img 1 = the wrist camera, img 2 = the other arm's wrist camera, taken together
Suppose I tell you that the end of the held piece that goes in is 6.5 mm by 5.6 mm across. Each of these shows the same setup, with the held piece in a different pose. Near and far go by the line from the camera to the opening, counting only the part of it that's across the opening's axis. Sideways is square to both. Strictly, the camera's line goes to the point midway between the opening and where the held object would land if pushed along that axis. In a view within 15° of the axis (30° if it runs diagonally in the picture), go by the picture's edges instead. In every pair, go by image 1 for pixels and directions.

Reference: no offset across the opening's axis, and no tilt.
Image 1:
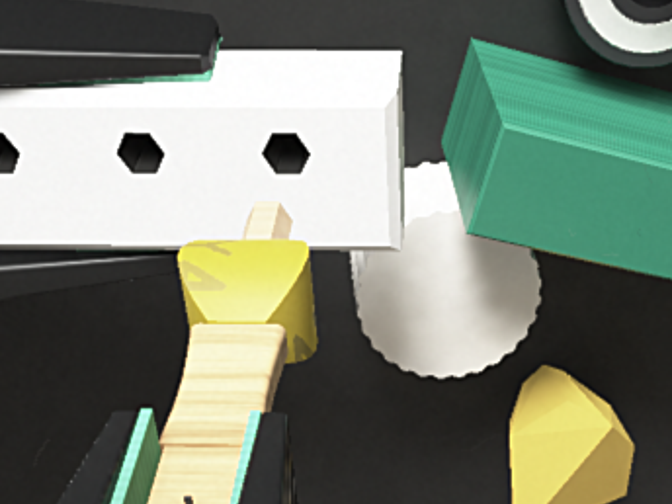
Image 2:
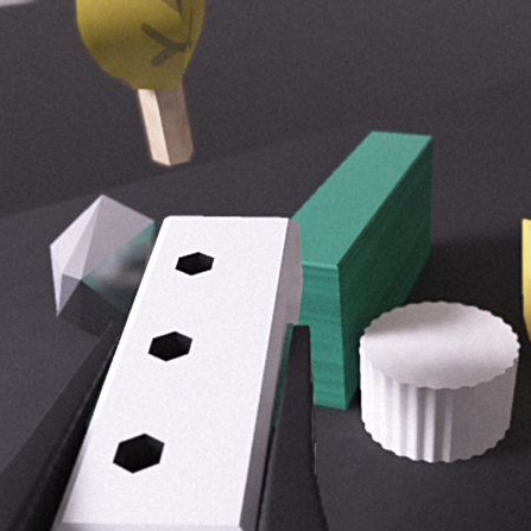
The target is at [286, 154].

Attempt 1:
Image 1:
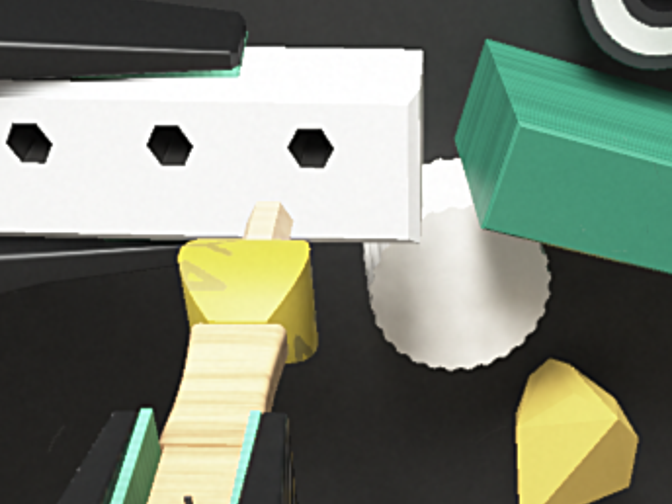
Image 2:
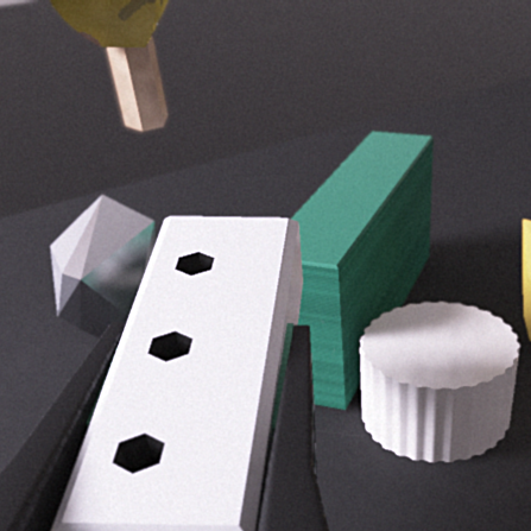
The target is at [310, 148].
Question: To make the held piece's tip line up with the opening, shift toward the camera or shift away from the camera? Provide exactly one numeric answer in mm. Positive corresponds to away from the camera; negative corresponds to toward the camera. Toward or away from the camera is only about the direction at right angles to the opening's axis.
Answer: +1.2

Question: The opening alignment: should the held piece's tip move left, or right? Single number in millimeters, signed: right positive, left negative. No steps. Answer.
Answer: +3.3

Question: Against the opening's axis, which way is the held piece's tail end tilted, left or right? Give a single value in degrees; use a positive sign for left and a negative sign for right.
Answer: +0.1

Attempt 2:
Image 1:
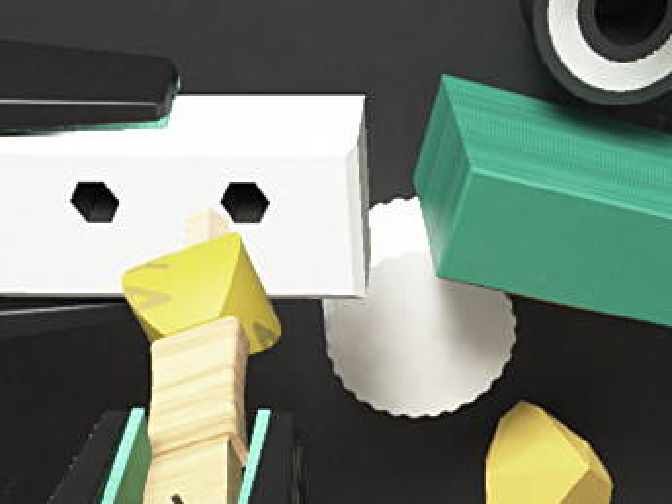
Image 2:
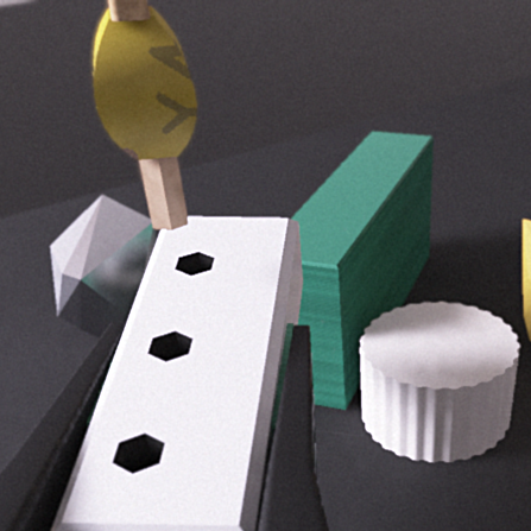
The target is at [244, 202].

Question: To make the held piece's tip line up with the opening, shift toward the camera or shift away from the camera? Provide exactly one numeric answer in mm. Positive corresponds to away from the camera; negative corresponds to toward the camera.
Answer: +0.1

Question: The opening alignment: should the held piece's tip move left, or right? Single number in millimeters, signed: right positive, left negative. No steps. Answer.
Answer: +4.0

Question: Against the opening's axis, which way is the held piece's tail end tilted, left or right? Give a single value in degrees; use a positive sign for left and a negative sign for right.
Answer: -6.7

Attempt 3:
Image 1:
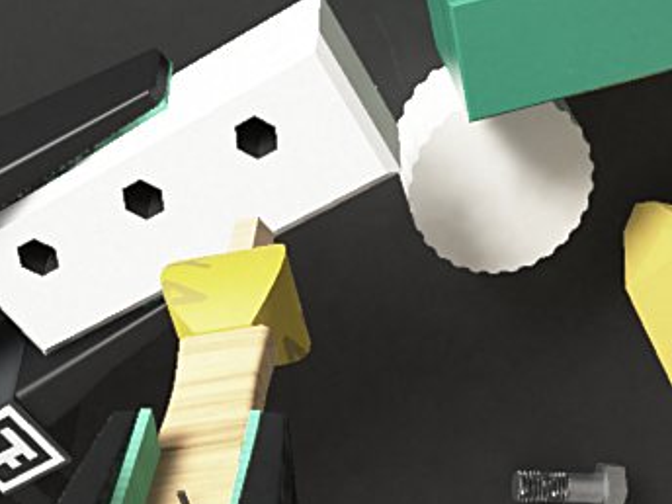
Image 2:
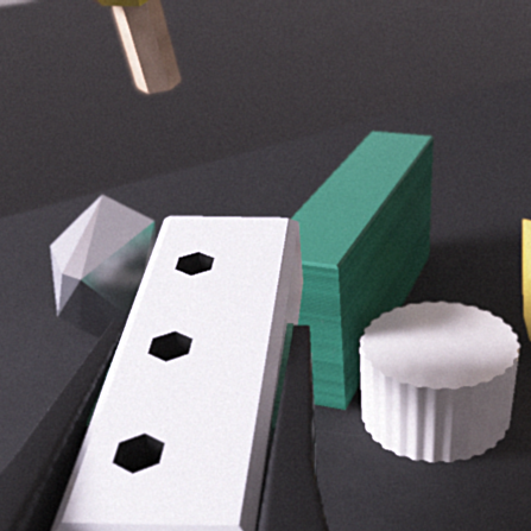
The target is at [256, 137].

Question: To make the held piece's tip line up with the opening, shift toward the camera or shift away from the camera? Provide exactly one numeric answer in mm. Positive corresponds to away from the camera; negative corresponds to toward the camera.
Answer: +1.4

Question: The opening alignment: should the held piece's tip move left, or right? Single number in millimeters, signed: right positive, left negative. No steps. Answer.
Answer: -0.9

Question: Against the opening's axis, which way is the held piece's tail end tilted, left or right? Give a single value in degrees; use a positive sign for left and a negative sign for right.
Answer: +2.7

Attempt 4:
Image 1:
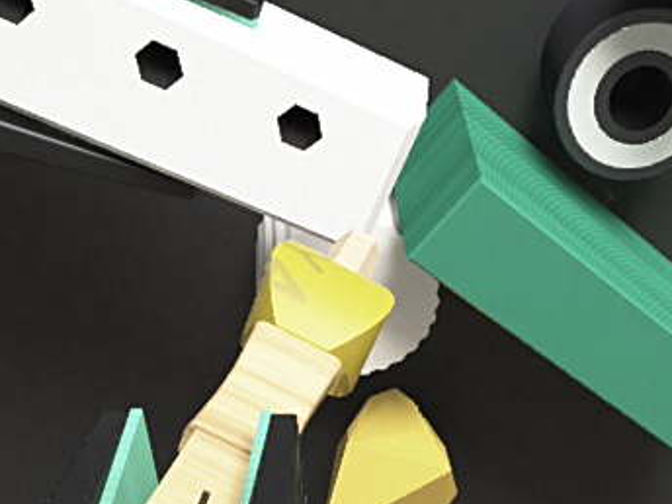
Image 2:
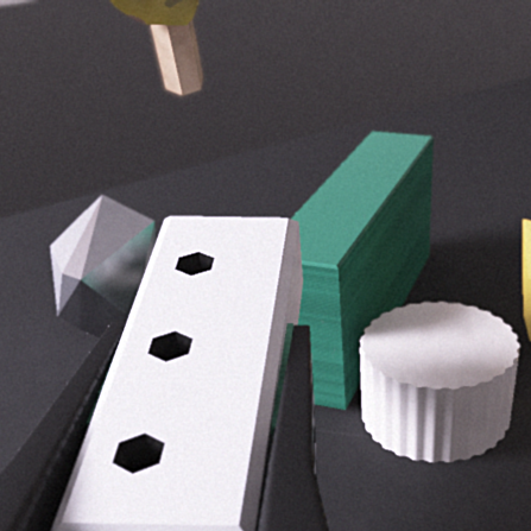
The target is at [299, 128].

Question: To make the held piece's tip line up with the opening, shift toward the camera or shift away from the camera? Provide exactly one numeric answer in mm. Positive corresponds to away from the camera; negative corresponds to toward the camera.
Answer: -2.9

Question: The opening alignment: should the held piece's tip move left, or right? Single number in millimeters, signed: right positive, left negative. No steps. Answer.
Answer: -11.5

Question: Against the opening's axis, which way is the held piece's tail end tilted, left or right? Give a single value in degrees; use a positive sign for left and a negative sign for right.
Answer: +11.4
